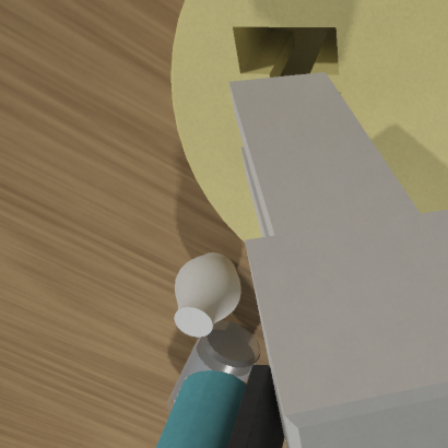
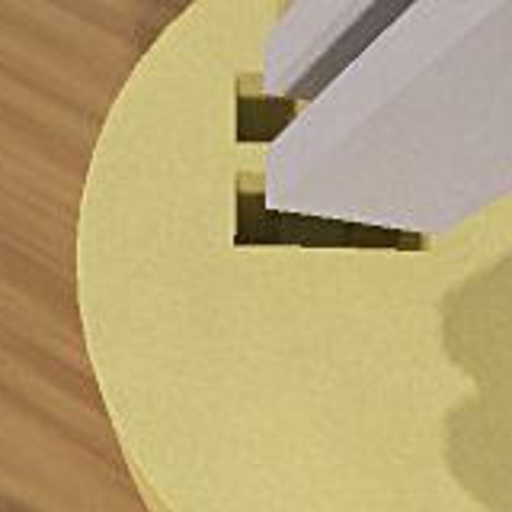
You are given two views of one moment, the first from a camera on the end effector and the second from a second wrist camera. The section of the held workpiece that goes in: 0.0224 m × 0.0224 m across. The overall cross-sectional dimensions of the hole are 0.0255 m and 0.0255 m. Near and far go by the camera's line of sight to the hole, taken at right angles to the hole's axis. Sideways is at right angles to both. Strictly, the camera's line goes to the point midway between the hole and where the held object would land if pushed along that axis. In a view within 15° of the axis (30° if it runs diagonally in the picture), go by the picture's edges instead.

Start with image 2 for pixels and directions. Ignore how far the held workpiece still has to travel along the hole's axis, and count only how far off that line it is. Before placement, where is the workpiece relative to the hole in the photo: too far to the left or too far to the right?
It's too far to the right.
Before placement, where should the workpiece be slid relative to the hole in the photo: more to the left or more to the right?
It should be slid more to the left.
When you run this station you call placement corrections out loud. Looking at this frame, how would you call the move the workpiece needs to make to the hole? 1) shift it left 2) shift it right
1
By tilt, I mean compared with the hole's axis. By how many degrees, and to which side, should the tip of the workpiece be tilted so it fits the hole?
18.1° to the right
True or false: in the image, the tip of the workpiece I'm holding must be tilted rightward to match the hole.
True
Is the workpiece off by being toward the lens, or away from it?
Toward the lens, 4.0 mm.
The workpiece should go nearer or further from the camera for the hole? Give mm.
Further, 4.0 mm.
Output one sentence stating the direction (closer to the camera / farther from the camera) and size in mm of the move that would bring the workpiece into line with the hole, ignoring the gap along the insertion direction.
Move it 4.0 mm farther from the camera.
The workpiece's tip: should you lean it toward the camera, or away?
away
